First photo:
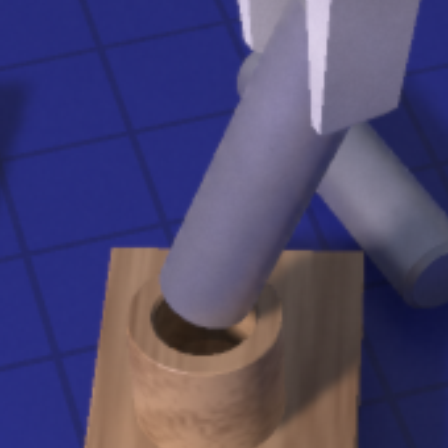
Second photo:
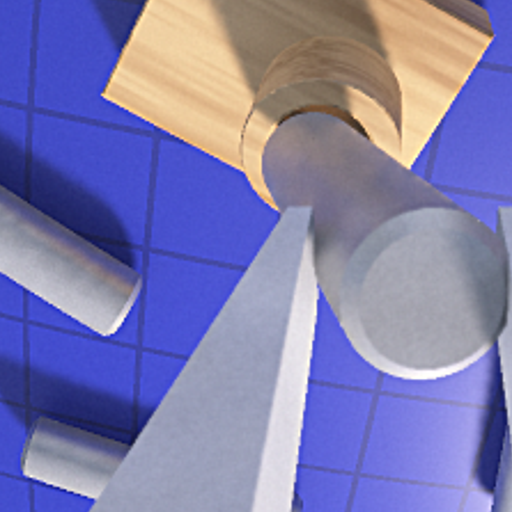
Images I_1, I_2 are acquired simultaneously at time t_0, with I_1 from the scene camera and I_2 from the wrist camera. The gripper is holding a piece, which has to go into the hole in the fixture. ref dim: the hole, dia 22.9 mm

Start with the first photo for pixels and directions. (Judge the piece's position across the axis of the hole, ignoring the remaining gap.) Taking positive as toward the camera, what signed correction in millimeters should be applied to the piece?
+1.6 mm

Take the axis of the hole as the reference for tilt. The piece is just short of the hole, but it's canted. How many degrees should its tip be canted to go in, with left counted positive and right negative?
-19.5°

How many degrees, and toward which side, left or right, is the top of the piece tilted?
19.5 degrees, right

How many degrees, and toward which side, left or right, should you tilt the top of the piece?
19.5 degrees, left

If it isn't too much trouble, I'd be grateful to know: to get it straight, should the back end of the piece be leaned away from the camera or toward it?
Away

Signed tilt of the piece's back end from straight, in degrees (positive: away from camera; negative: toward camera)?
-7.5°

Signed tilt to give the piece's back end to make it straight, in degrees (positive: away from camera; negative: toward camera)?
+7.5°
